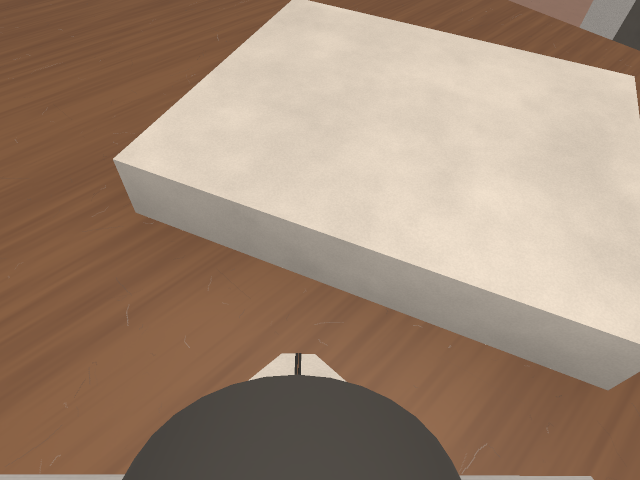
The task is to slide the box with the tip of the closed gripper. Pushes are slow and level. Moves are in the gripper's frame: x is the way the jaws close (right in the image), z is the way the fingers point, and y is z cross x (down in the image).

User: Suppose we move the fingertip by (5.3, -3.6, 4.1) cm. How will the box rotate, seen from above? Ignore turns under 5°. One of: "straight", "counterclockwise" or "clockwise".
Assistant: counterclockwise
